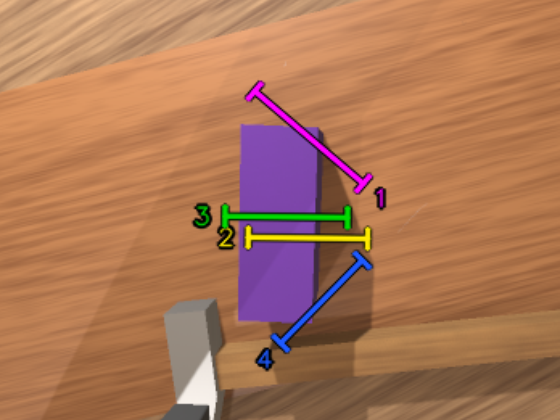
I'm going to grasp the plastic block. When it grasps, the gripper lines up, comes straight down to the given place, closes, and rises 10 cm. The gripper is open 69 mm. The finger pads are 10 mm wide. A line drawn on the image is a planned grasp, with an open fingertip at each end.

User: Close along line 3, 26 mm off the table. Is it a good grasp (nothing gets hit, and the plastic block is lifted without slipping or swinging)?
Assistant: Yes
